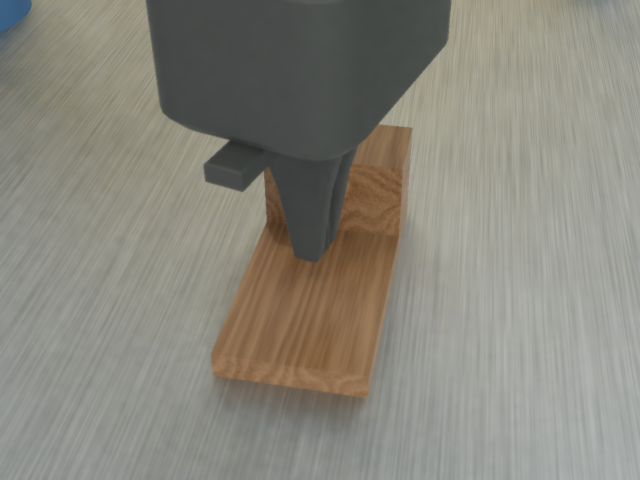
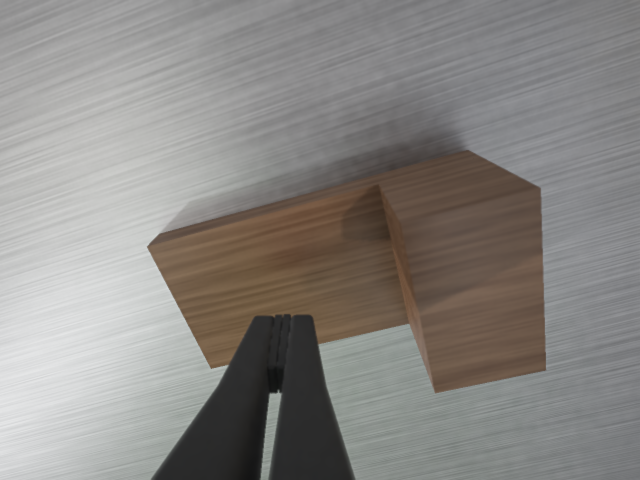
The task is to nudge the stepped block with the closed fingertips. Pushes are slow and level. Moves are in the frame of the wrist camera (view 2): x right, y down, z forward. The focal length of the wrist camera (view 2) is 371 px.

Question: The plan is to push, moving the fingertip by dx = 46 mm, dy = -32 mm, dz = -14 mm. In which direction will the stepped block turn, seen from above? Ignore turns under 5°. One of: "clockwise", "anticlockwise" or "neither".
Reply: clockwise
